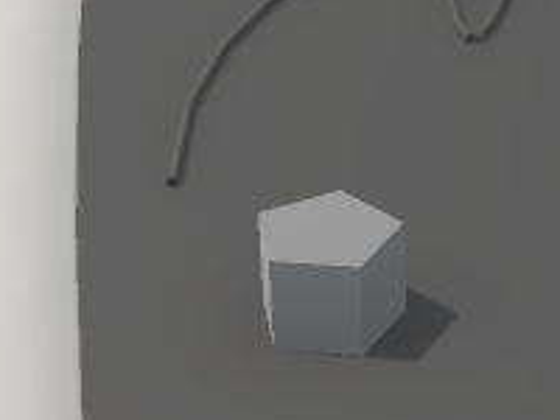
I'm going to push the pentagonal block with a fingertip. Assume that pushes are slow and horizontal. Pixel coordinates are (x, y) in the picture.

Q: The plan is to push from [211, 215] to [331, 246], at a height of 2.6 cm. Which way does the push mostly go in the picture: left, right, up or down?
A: right

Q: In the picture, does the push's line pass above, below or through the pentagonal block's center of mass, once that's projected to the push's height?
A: Through it

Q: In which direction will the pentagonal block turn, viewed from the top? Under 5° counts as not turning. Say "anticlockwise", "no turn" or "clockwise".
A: no turn
